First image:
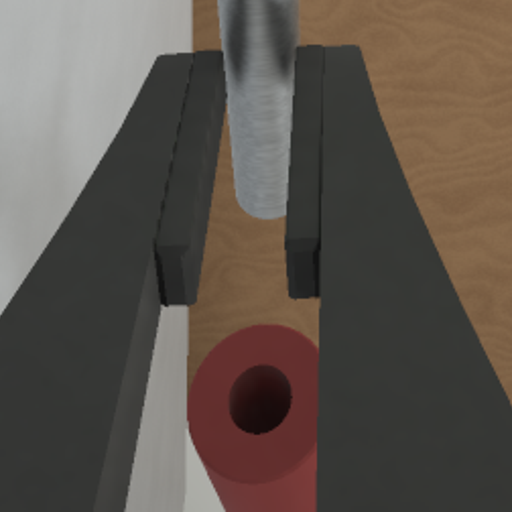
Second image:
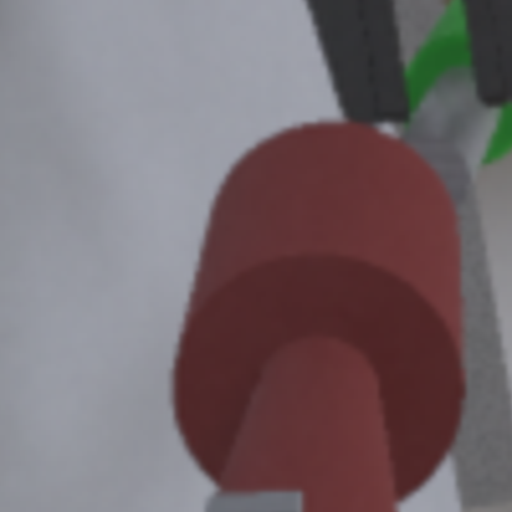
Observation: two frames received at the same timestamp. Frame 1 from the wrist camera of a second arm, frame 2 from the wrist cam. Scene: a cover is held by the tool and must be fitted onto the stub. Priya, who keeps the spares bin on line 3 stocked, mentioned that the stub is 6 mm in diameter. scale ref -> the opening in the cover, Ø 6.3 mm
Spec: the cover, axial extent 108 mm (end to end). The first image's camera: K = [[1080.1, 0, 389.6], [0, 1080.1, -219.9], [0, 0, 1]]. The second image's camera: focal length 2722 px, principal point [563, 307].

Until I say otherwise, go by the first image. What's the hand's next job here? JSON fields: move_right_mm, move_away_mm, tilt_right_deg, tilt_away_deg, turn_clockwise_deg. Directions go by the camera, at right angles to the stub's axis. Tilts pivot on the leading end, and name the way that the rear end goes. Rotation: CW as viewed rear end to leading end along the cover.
{"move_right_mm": 2.4, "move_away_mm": 2.3, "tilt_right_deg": -5, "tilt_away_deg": -6, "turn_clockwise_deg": 0}
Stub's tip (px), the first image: [270, 187]
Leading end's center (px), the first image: [260, 398]
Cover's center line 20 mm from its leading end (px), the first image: [282, 466]
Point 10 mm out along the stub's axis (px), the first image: [275, 256]
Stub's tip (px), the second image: [427, 178]
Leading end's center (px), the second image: [333, 240]
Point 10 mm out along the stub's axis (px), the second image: [412, 208]
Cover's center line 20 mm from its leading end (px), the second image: [321, 364]
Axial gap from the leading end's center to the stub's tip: 3.0 cm
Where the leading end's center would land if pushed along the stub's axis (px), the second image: [389, 147]
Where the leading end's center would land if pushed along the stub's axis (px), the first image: [243, 215]
